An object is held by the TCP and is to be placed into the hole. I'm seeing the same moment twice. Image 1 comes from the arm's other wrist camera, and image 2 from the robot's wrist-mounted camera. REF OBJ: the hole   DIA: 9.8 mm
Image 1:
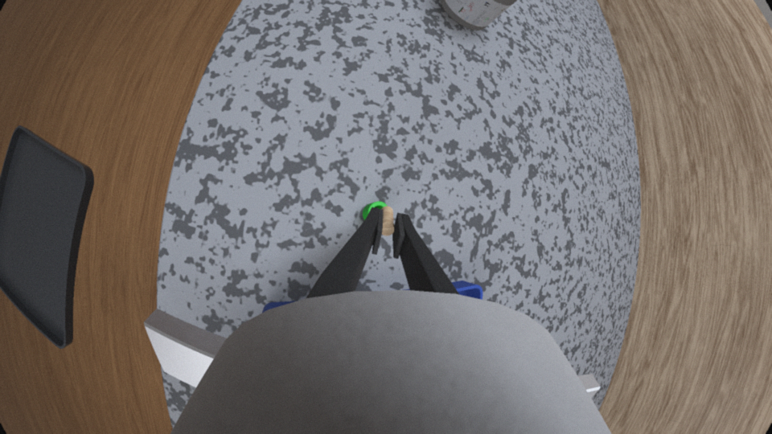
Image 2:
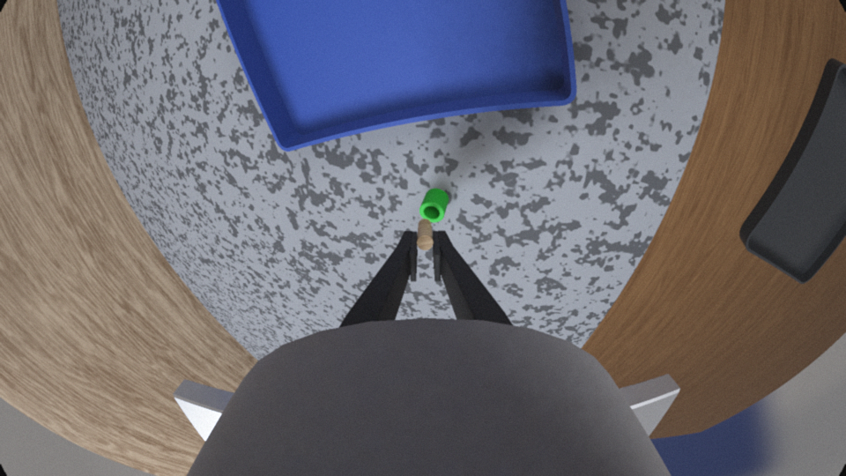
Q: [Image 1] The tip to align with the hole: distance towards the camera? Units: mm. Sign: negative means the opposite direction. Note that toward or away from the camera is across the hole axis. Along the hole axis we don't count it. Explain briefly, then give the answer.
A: Image 1: tip at (386, 211), hole at (379, 212)
Image 2: tip at (424, 225), hole at (431, 212)
Let g be the gap along the axis, d the offset away from image 1's camera, and s the offset downward in image 1
s ≈ 0.2 mm
In image 1 it looks 4.9 mm out along the axis: 0.31 g + 0.95 d = 4.9
In image 2 it looks 8.0 mm out along the axis: 0.65 g + 0.45 d - 0.61 s = 8.0
Solving: g = 11.5 mm, d = 1.4 mm
=> 1.4
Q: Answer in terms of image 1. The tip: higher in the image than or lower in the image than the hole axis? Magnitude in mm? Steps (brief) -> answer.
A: Tip at (386, 211), hole at (379, 212)
Gap along the axis ≈ 11.5 mm
Pushed straight in, it lands at (381, 212)
Its miss has a component of 0.3 px toward the bottom of the picture
Scale that way ≈ 1.47 px/mm
Offset = 0.3 / 1.47 = 0.2 mm
=> lower, 0.2 mm
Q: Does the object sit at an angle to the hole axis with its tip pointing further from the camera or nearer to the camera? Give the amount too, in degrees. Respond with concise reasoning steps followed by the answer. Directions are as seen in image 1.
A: Tip at (386, 211)
20 mm back along its center line: (386, 222)
If it were straight, that would be at (398, 210)
The difference has a component of 11.7 px nearer to the camera
At about 1.64 px/mm, that's 11.7 / 1.64 = 7.1 mm
Its tail end leans asin(7.1 / 20) = 21° that way, so its tip points further from the camera
=> further, 21 degrees
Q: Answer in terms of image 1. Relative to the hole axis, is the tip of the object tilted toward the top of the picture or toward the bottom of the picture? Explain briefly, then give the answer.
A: Tip at (386, 211)
20 mm back along its center line: (386, 222)
If it were straight, that would be at (398, 210)
The difference has a component of 10.7 px toward the bottom of the picture
At about 1.75 px/mm, that's 10.7 / 1.75 = 6.1 mm
Its tail end leans asin(6.1 / 20) = 18° that way, so its tip points toward the top of the picture
=> up
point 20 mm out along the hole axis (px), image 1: (389, 211)
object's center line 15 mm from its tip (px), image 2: (424, 233)
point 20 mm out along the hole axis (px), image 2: (423, 234)
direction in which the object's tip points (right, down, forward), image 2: [0.00, -0.33, 0.94]
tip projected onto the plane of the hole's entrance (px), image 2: (429, 213)
